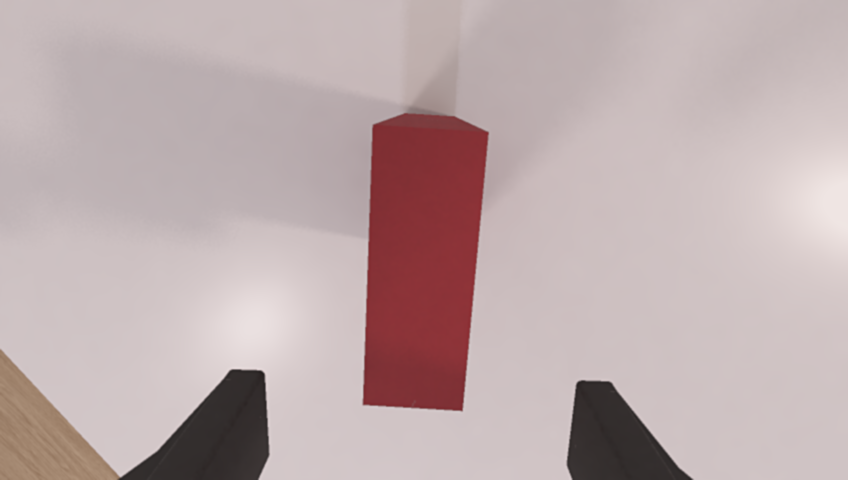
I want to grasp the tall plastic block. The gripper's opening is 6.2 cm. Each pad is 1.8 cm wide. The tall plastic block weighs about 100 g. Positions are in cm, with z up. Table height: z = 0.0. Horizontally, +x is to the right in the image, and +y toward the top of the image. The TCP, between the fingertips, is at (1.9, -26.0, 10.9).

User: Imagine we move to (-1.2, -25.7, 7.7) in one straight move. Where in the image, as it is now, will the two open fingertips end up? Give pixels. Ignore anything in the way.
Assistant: (186, 331) and (420, 338)

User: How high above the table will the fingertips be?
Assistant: 7.7 cm

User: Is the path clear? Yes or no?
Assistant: No
